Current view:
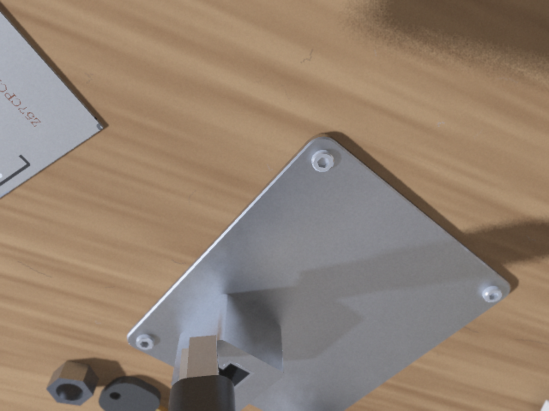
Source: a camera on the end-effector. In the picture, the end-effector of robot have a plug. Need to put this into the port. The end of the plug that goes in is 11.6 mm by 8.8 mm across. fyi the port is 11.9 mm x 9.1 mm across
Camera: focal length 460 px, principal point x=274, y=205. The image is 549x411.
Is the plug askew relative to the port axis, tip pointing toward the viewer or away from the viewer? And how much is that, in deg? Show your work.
Tip at x=204, y=353
10 mm back along its center line: x=203, y=382
If it were straight, that would be at x=200, y=387
The difference has a component of 4.6 px toward the viewer
At about 2.74 px/mm, that's 4.6 / 2.74 = 1.7 mm
Its rear end leans asin(1.7 / 10) = 10° that way, so its tip points away from the viewer
So: away, 10°

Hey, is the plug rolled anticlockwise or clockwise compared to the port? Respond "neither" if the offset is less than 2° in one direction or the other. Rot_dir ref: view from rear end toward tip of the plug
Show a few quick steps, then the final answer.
Across its tip, its midline runs from x=187, y=355 to x=221, y=352
Matched to the port, that would run from x=190, y=346 to x=218, y=361
So it's rolled about 40° anticlockwise
So: anticlockwise

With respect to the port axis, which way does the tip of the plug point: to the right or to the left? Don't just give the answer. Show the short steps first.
Tip at x=204, y=353
10 mm back along its center line: x=203, y=382
If it were straight, that would be at x=200, y=387
The difference has a component of 3.0 px to the right
At about 4.26 px/mm, that's 3.0 / 4.26 = 0.7 mm
Its rear end leans asin(0.7 / 10) = 4° that way, so its tip points to the left
So: left

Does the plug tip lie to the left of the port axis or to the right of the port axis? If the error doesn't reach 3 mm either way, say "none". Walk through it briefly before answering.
Tip at x=204, y=353, port at x=227, y=379
Gap along the axis ≈ 3.2 mm
Pushed straight in, it lands at x=205, y=344
Its miss has a component of 24.7 px to the left
Scale that way ≈ 3.73 px/mm
Offset = 24.7 / 3.73 = 6.6 mm
So: left

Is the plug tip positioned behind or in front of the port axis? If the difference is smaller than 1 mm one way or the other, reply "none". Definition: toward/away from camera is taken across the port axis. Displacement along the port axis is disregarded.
in front

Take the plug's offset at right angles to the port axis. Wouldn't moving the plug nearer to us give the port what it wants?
No

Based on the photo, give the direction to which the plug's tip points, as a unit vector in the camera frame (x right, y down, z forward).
[-0.12, -0.38, 0.92]
